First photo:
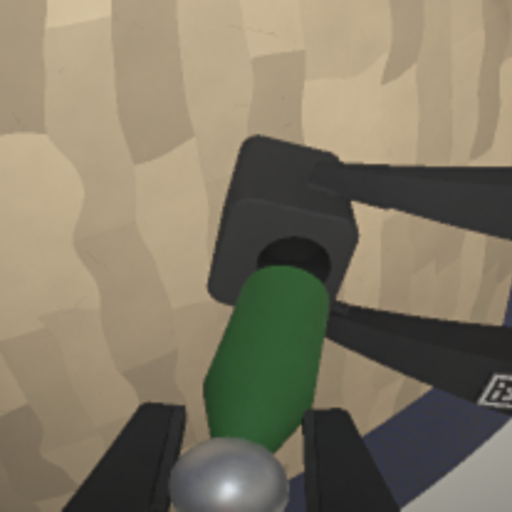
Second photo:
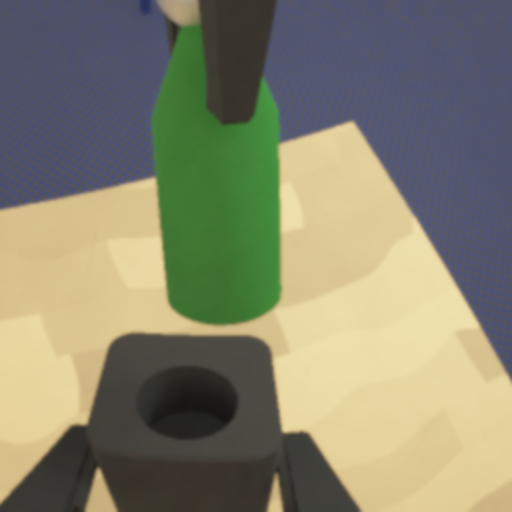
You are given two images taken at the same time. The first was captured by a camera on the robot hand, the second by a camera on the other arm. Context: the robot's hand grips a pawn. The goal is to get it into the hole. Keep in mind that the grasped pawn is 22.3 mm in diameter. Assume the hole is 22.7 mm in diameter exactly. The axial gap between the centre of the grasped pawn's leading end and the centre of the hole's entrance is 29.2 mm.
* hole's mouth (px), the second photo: x=187, y=400
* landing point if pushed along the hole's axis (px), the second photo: x=223, y=384
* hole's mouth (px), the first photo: x=293, y=267
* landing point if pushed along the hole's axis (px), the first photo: x=284, y=242
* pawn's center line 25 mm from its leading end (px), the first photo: x=267, y=363
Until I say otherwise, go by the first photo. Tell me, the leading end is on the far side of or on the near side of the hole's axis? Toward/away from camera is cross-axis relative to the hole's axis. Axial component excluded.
near side
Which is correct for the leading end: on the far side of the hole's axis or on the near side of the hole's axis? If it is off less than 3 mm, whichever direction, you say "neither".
near side
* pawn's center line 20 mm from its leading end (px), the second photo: x=219, y=203
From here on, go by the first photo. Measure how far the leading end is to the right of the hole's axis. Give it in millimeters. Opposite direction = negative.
-2.5
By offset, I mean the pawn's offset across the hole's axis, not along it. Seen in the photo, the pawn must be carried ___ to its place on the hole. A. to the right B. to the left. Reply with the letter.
A
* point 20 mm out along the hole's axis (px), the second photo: x=183, y=343
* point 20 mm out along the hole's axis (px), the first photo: x=295, y=305
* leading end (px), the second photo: x=224, y=295
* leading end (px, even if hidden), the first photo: x=285, y=299
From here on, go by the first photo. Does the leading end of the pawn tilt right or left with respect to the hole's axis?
right
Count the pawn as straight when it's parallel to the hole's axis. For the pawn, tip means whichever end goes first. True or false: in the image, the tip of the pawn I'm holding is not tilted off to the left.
True
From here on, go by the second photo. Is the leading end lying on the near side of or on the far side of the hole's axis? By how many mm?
4.7 mm to the far side
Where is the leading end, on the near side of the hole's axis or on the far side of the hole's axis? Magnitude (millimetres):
4.7 mm to the far side
